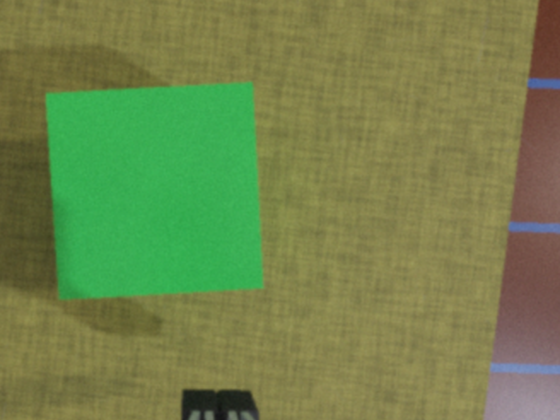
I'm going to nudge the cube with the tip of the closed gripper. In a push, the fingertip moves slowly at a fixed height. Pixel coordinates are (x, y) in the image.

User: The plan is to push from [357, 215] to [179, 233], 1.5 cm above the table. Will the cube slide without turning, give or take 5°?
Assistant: No.
